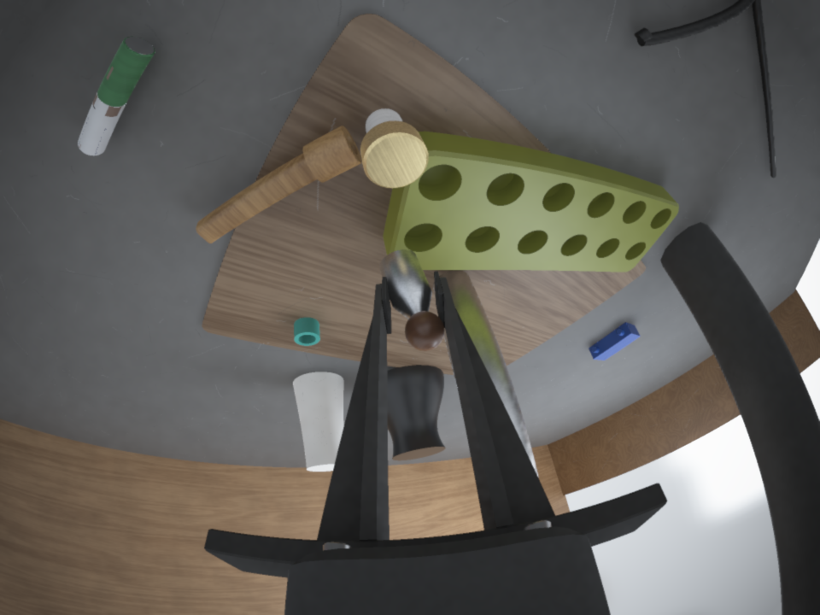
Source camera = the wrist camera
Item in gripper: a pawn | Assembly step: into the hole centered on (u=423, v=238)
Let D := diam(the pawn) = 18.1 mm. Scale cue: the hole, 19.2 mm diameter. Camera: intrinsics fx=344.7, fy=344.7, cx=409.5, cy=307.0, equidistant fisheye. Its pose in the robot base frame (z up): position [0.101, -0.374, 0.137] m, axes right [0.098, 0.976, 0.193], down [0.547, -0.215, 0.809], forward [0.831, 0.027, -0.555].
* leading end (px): (397, 262)
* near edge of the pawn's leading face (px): (394, 251)
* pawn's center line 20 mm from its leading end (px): (411, 297)
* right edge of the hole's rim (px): (442, 233)
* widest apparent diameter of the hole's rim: 39 px
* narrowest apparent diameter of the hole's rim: 27 px
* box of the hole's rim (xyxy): [404, 223, 442, 251]
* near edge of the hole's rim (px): (420, 224)
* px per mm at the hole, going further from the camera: 1.4
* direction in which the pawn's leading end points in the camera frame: [-0.31, -0.83, 0.47]
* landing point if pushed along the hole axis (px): (393, 243)
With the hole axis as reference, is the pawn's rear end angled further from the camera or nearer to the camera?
further
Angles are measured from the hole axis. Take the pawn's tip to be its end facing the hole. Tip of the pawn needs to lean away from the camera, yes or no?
Yes
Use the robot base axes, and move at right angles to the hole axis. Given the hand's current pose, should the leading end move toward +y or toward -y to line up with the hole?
+y
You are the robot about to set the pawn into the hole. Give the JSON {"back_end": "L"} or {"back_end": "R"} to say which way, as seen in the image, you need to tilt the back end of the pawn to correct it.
{"back_end": "L"}
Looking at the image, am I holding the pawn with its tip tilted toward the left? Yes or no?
Yes
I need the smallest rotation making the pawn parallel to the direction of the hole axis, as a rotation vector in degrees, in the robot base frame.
[7, -5, 0]
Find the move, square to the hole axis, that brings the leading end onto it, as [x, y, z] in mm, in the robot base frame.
[0.3, 14.7, 0.0]
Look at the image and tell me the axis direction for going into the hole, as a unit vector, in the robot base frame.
[0.00, 0.00, -1.00]
